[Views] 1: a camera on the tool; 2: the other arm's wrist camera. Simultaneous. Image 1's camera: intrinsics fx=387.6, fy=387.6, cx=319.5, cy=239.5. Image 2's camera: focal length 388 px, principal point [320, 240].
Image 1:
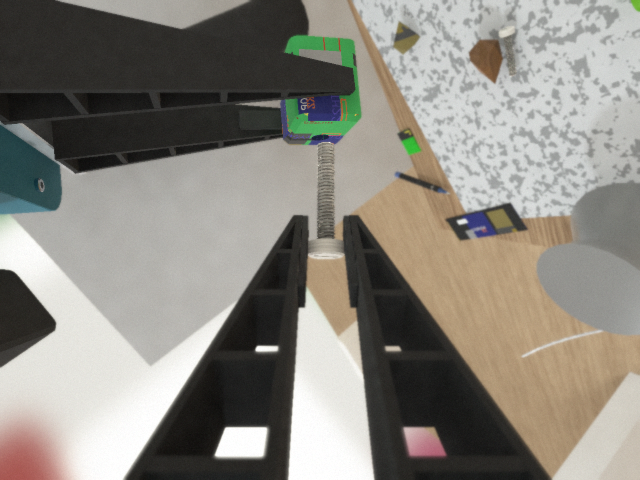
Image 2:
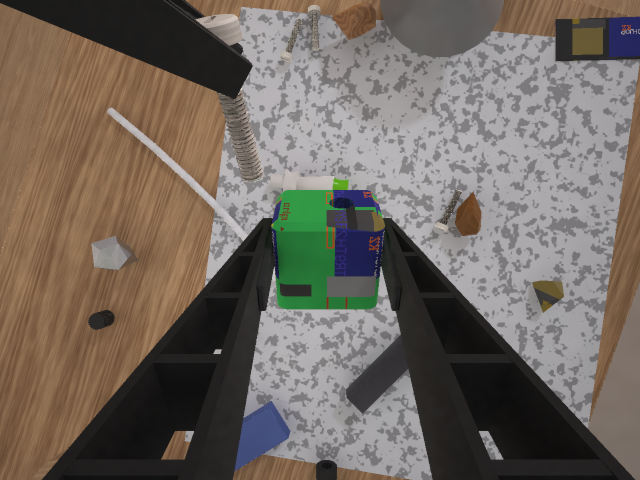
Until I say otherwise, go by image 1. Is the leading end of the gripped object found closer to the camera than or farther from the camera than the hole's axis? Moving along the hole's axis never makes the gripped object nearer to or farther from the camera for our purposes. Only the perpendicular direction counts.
closer
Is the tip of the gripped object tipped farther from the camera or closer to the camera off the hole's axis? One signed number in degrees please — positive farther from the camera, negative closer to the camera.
+9
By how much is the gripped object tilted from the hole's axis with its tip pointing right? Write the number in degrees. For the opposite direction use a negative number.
+5
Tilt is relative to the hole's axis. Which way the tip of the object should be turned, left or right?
It should be turned to the left.
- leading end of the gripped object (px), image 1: [325, 145]
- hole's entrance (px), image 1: [320, 137]
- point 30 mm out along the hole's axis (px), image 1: [327, 212]
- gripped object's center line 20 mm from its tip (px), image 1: [325, 203]
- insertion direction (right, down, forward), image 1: [-0.09, -0.99, 0.05]
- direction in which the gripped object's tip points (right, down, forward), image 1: [0.00, -0.98, 0.21]
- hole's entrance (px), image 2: [341, 203]
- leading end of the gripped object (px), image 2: [253, 176]
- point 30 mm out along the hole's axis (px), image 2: [345, 96]
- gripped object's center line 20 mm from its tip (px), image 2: [232, 102]
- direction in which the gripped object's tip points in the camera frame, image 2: [0.13, 0.77, 0.63]
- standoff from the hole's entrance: 10.7 mm
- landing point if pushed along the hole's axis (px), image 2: [256, 212]
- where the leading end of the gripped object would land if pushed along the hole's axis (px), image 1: [322, 113]
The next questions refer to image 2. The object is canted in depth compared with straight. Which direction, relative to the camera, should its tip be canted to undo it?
Toward the camera
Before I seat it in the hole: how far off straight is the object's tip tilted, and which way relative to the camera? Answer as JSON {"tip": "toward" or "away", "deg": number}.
{"tip": "away", "deg": 7}
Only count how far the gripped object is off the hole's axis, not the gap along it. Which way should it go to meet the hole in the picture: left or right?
Right
